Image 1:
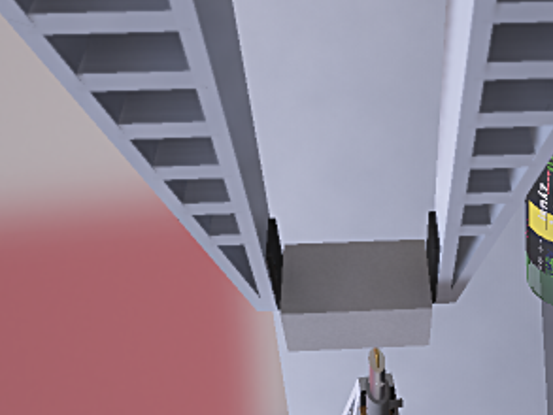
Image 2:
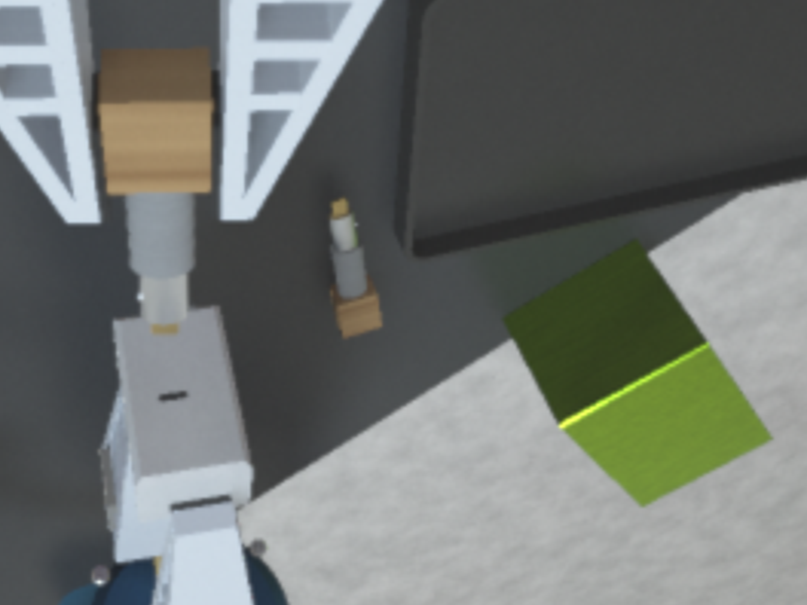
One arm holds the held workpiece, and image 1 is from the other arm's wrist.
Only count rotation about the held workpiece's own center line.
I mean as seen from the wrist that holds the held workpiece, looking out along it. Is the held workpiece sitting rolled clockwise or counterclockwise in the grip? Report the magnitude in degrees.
0°

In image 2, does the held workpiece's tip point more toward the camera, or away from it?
away
